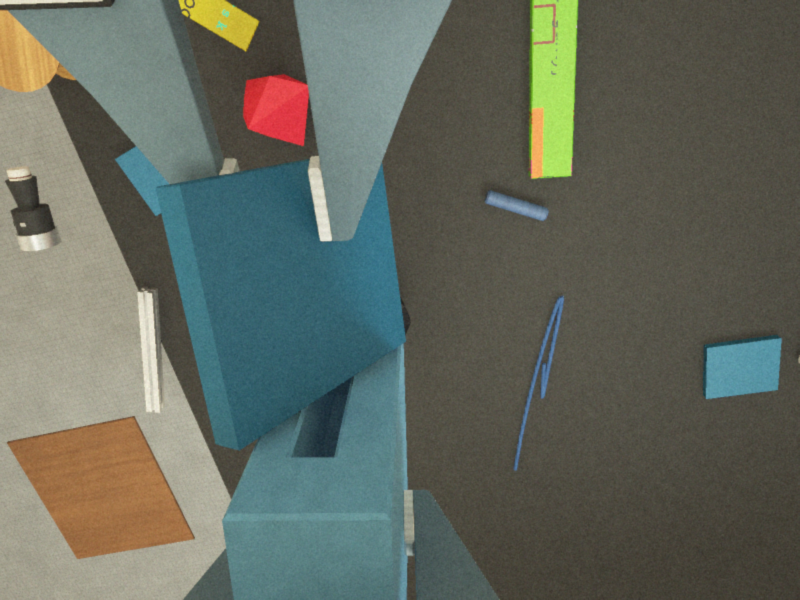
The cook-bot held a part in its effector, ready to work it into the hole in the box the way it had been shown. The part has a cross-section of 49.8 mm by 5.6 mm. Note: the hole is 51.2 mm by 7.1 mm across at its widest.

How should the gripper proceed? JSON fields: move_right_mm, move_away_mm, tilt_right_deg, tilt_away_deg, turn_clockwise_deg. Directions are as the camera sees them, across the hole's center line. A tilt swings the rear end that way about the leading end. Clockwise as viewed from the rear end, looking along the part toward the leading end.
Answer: {"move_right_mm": 1.4, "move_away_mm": 4.1, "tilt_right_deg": 5, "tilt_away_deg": -5, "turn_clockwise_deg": -31}

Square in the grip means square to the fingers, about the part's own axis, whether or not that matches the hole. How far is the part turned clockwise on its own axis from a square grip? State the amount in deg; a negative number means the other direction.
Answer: +31.9
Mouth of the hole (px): (332, 381)
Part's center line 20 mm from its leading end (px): (307, 286)
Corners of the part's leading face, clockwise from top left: (215, 445), (385, 339), (406, 341), (239, 451)
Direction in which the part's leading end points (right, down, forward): [0.13, 0.95, 0.27]
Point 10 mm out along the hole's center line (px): (329, 336)
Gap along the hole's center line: 1 mm
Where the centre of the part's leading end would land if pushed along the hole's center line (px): (325, 392)
